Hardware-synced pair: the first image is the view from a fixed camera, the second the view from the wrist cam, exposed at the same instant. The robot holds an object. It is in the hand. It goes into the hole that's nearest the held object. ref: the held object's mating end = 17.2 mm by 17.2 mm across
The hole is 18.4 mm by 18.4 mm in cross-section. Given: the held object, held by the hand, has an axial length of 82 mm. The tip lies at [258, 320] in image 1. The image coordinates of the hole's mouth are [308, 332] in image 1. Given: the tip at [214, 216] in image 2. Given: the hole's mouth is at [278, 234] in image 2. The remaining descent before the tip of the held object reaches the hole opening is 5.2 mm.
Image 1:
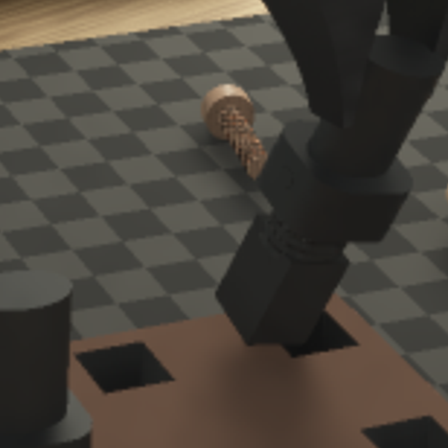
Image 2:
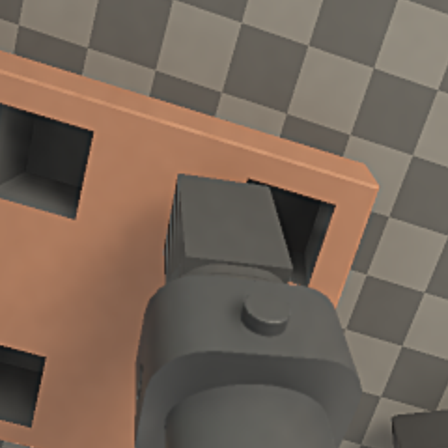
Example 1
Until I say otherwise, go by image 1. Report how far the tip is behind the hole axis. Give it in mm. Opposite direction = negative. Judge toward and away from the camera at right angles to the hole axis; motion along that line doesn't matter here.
-5.7
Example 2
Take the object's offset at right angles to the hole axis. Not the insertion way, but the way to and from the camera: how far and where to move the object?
5.7 mm farther from the camera
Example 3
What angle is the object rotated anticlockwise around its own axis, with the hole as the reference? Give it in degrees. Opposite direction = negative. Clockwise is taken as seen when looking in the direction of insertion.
+4
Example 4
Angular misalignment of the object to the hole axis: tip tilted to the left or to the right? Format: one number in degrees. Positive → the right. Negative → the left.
-20
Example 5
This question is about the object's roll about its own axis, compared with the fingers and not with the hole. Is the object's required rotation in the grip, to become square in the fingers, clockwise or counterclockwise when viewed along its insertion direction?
Counterclockwise
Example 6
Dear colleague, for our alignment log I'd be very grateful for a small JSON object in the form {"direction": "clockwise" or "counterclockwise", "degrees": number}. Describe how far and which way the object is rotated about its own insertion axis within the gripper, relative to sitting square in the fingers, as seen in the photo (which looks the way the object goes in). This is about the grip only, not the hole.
{"direction": "clockwise", "degrees": 14}
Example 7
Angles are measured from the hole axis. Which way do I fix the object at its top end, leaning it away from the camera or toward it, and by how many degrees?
Away from the camera, 6°
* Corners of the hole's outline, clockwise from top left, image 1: [256, 319], [323, 307], [360, 345], [292, 358]
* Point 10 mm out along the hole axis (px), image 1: [310, 296]
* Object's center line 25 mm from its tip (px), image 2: [227, 297]
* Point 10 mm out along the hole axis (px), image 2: [278, 248]
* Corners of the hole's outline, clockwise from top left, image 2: [247, 177], [336, 204], [308, 287], [222, 262]
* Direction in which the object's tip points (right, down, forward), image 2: [-0.16, -0.62, 0.77]
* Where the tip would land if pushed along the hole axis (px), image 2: [217, 210]
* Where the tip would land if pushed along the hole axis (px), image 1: [257, 339]
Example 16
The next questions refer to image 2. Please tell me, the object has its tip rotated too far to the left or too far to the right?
Too far to the left.
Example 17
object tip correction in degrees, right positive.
9
